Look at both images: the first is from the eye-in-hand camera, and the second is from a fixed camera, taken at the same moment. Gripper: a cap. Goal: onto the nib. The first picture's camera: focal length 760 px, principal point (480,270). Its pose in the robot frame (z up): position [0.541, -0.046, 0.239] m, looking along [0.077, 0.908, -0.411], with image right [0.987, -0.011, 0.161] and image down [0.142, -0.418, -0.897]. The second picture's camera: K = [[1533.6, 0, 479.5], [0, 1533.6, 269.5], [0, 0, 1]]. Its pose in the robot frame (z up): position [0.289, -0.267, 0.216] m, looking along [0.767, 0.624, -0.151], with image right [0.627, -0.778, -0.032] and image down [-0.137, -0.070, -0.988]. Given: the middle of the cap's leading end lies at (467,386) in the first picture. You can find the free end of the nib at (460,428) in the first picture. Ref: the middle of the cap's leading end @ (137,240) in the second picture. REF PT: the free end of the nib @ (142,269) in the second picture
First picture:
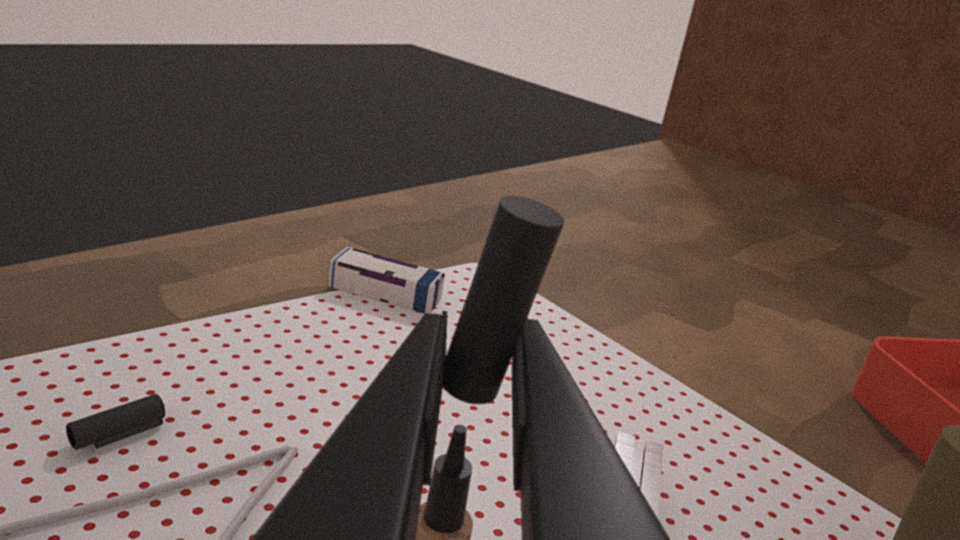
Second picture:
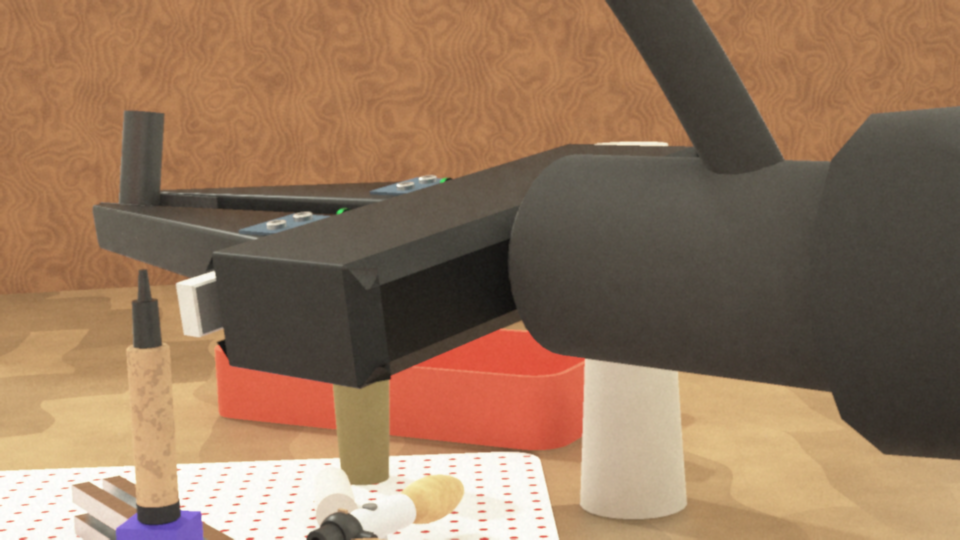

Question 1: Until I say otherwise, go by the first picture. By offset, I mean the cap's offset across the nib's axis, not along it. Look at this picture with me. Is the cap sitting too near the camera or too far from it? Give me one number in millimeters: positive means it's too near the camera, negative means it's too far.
-1.7 mm

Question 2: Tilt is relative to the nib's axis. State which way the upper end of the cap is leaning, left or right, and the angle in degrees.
Right, 8 degrees

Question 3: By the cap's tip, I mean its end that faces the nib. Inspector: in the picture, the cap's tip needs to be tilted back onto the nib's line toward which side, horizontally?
Right
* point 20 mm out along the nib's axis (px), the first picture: (478,332)
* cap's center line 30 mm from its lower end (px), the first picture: (522,238)
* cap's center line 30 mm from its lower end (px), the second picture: (143,130)
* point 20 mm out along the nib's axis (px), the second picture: (138,196)
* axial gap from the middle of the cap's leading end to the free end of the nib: 8.0 mm
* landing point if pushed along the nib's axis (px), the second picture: (139,269)
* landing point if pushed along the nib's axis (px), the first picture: (461,422)
